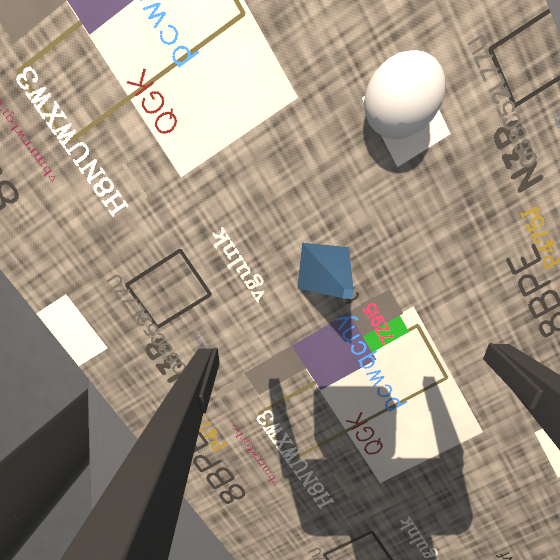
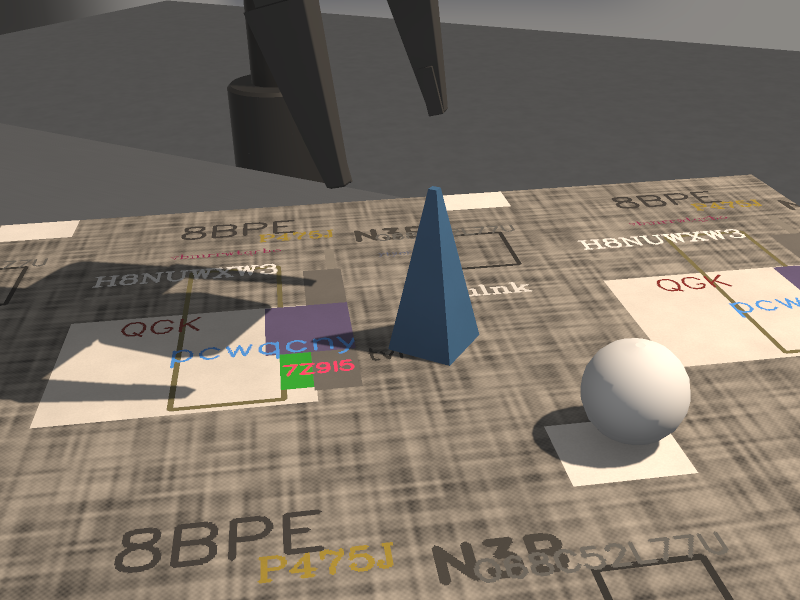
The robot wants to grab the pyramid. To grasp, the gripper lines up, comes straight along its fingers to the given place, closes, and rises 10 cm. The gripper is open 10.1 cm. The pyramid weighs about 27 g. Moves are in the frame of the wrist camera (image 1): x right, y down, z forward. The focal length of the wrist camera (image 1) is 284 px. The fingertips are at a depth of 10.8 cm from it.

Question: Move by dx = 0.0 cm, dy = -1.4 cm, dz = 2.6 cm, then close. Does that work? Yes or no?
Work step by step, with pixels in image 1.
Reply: Open fingertips: [230, 310] and [445, 306]
Their height above the table: 6.5 cm
Way in: clear.
Between the pads: nothing. They close 0.2 cm to the side of it.
Answer: No

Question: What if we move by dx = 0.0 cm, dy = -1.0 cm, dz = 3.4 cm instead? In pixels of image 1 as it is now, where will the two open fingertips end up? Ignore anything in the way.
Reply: [233, 316] and [435, 313]

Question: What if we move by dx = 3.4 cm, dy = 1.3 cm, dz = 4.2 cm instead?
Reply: [300, 359] and [492, 356]

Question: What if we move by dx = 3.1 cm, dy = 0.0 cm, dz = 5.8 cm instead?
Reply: [293, 328] and [466, 326]
